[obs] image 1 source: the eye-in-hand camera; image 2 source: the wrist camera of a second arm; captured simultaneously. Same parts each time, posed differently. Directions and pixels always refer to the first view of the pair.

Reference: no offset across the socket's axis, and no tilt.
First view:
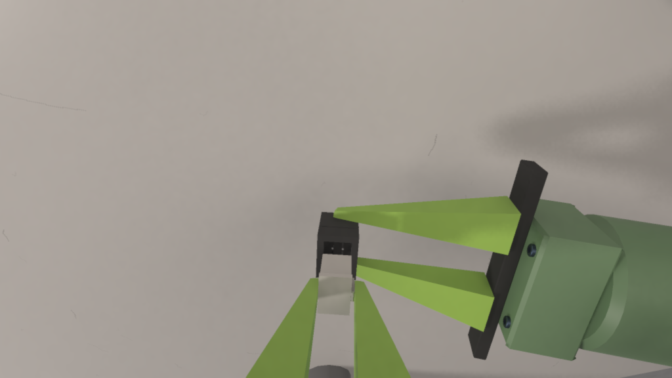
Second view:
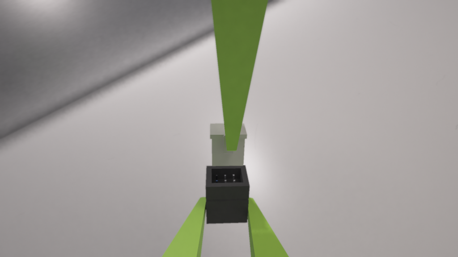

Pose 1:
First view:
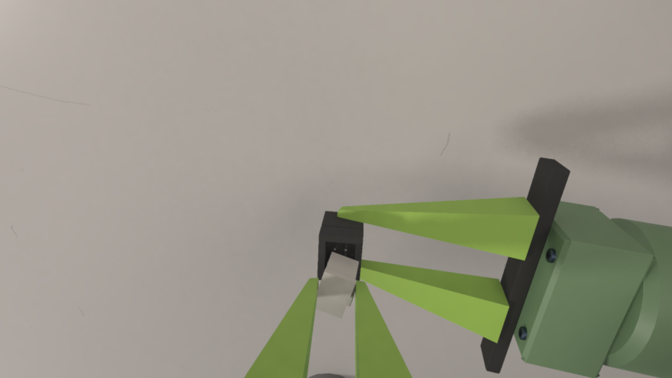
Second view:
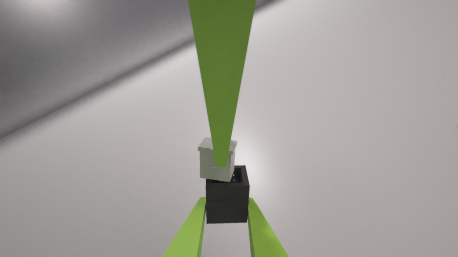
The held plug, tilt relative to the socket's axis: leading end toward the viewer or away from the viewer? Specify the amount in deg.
Away, 1°

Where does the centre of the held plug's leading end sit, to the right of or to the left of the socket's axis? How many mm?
Right, 0.7 mm

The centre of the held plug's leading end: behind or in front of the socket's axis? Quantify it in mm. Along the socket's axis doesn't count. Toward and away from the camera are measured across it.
Behind, 4.5 mm

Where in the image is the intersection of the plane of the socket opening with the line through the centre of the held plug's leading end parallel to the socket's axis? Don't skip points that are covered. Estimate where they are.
[340, 269]

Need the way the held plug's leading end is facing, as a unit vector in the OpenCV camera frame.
[0.16, -0.31, 0.94]
